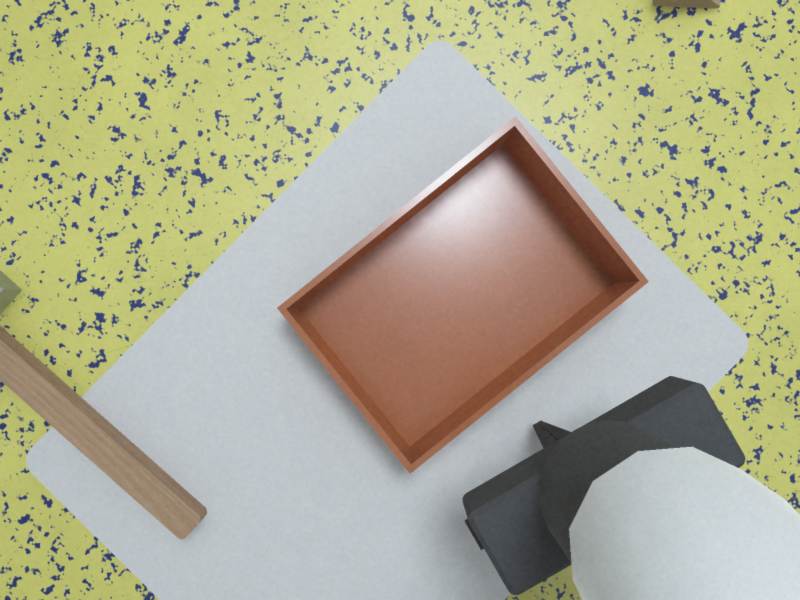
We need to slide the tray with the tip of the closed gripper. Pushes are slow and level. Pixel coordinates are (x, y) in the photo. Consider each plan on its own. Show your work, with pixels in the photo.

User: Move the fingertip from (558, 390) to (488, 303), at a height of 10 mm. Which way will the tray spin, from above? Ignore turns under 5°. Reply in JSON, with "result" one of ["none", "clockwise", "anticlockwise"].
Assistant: Center of mass: (457, 295)
Looking along the push, its line passes 13 mm right of the center of mass.
Pushing on the right turns it counterclockwise.
Answer: {"result": "anticlockwise"}

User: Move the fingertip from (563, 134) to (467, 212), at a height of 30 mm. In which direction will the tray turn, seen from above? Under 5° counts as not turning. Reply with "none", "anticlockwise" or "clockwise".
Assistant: Center of mass: (457, 295)
Looking along the push, its line passes 38 mm right of the center of mass.
Pushing on the right turns it counterclockwise.
Answer: anticlockwise

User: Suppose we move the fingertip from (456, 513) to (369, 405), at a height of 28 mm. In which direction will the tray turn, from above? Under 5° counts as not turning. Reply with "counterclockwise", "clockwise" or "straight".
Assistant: Center of mass: (457, 295)
Looking along the push, its line passes 88 mm left of the center of mass.
Pushing on the left turns it clockwise.
Answer: clockwise
